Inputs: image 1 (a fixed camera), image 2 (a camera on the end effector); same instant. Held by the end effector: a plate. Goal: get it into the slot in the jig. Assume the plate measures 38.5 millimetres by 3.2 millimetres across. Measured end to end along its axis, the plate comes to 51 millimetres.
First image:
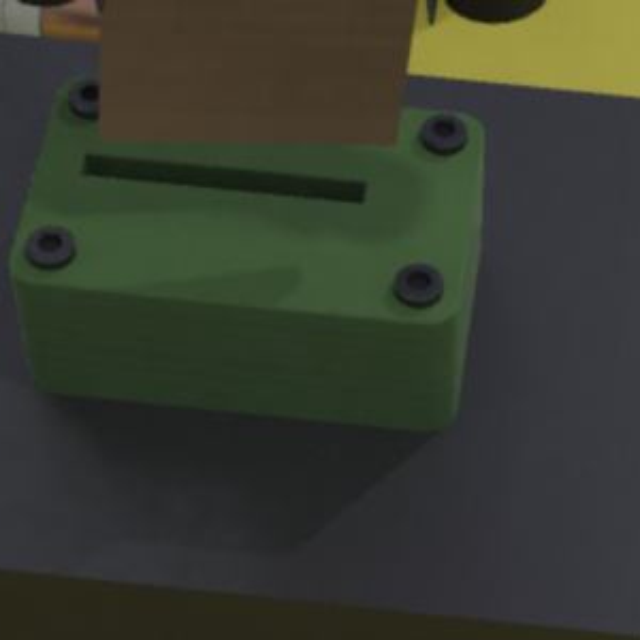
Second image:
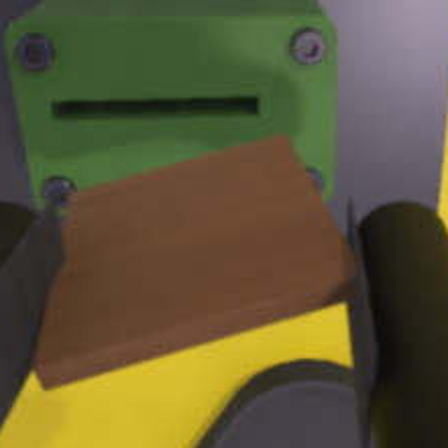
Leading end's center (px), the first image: [248, 135]
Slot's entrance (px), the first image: [223, 177]
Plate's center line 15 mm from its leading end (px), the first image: [255, 53]
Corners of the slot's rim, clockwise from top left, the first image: [84, 153], [366, 182], [362, 202], [78, 173]
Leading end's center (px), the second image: [182, 169]
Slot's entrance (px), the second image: [155, 109]
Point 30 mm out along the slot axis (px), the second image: [137, 167]
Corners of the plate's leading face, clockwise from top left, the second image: [71, 191], [285, 132], [289, 148], [78, 207]
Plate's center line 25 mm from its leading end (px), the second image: [191, 232]
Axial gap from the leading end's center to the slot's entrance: 15.9 mm
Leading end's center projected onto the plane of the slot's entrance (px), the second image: [187, 139]
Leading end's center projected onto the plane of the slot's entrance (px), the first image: [255, 215]

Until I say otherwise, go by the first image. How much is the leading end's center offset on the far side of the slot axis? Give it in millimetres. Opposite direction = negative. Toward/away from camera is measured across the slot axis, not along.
-7.3

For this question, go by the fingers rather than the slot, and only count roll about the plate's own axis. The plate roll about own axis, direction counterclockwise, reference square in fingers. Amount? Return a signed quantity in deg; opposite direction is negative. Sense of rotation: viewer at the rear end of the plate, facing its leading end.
12

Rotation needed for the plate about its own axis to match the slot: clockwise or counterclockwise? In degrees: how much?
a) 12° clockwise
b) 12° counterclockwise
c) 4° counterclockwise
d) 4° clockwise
a

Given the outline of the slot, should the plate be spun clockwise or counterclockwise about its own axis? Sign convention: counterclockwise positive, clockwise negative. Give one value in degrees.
-12

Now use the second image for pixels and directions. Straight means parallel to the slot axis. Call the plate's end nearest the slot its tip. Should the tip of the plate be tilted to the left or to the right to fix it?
The tip should be tilted to the right.

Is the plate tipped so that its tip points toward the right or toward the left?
Its tip points toward the left.

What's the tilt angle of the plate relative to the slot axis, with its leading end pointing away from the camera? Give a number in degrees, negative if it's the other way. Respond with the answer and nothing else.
2

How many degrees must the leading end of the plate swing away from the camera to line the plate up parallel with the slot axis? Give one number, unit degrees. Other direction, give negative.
-2
